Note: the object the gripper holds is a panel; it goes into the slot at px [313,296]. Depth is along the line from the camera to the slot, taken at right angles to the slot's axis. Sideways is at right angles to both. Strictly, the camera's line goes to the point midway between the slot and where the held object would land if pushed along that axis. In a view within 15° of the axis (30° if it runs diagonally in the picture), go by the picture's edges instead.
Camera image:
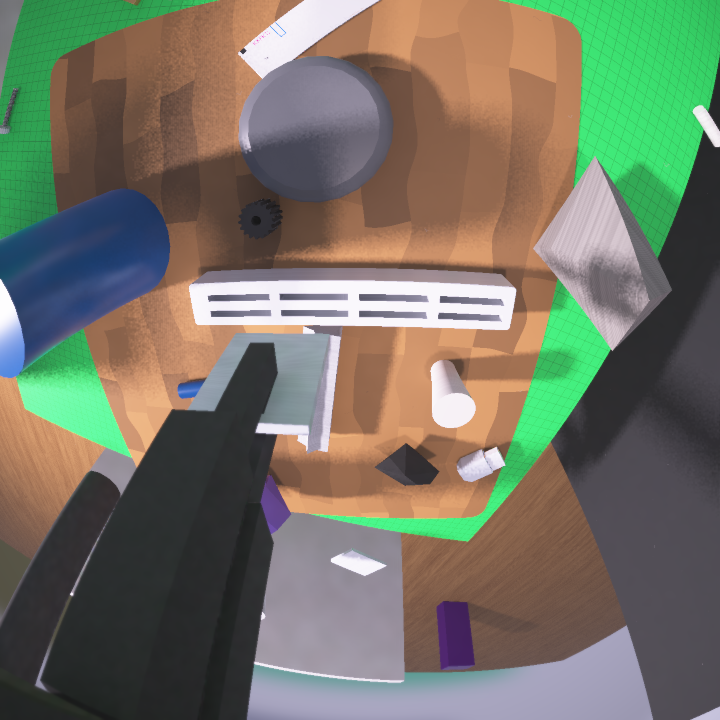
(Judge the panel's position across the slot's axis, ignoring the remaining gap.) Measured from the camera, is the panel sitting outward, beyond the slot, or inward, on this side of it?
Inward
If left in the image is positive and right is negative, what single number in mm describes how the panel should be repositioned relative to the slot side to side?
-5.9 mm
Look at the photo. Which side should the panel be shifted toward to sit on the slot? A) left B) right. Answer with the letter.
B
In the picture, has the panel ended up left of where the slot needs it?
Yes
